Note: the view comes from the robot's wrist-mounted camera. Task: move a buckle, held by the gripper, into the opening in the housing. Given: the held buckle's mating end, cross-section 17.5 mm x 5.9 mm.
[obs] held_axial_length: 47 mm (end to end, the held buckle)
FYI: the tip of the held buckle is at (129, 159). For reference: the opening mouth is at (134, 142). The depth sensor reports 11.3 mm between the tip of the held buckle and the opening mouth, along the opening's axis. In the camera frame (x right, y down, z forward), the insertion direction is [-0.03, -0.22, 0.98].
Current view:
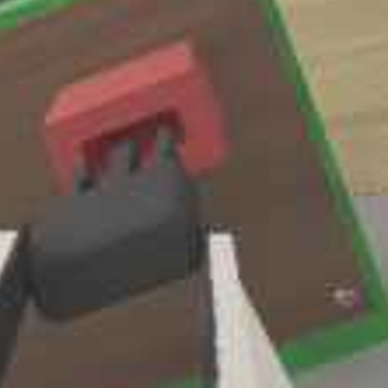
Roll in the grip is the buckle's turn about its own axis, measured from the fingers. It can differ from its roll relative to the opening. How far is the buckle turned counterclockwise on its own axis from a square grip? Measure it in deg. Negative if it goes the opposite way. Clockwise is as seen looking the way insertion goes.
22
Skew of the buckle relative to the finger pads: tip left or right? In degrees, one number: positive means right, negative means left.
0
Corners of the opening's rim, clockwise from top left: (77, 143), (175, 105), (190, 141), (92, 179)
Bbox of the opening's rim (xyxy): [77, 105, 190, 179]
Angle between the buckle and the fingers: 0°
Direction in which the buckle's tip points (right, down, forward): [-0.03, -0.22, 0.98]
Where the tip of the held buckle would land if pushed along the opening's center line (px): (132, 140)
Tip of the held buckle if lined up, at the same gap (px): (131, 161)
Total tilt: 0°
